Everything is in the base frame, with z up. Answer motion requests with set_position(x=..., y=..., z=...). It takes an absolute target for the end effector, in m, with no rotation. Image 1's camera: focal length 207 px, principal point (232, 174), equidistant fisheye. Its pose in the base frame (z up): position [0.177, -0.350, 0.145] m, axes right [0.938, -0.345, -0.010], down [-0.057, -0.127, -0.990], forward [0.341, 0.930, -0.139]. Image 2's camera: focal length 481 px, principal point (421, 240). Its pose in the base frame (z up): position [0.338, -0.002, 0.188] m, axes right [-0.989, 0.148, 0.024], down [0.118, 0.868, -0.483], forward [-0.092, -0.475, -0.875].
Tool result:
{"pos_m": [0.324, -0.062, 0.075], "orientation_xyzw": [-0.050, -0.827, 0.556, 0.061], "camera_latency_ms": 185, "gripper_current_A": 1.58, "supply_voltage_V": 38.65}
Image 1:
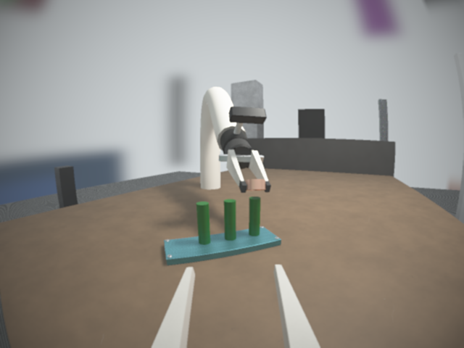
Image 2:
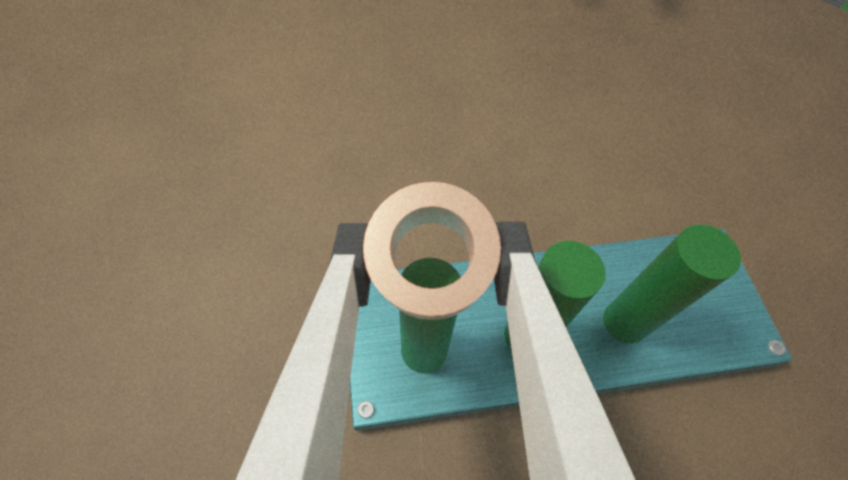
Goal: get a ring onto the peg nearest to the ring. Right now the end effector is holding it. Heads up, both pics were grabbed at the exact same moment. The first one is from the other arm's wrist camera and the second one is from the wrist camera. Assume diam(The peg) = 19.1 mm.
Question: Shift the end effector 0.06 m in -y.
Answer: set_position(x=0.324, y=-0.122, z=0.075)
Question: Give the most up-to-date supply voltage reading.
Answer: 38.65 V
